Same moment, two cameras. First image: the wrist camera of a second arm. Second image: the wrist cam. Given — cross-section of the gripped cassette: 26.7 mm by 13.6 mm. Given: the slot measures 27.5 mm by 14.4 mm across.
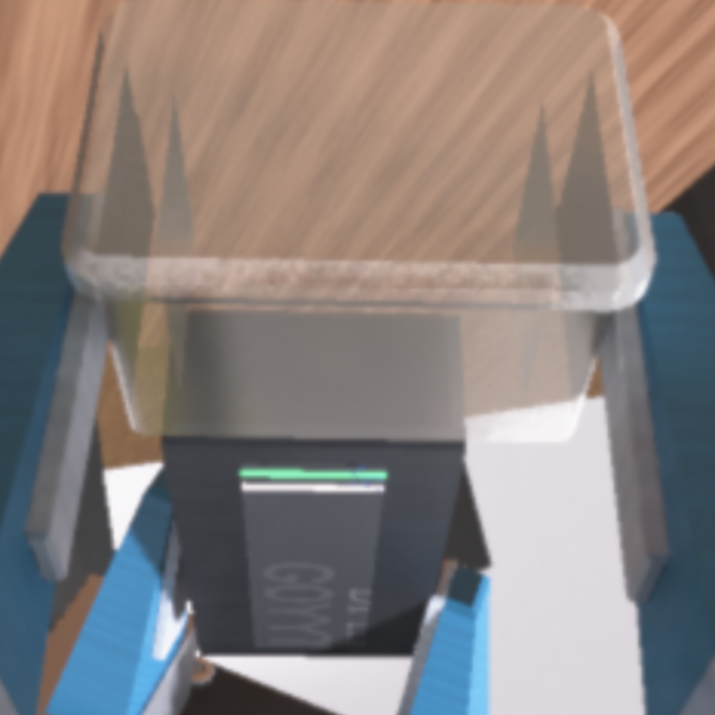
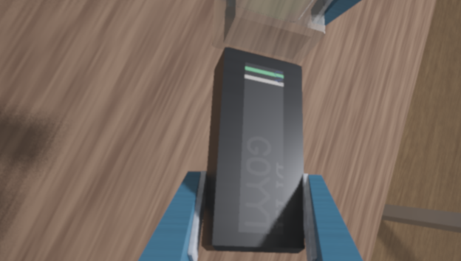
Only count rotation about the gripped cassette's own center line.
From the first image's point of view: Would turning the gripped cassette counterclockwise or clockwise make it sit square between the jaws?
clockwise
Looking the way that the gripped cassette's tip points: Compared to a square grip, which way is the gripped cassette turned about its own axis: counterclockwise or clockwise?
clockwise
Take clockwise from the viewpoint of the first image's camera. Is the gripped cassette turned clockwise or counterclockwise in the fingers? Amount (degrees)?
counterclockwise, 20.5 degrees
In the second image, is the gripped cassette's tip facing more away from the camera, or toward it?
away
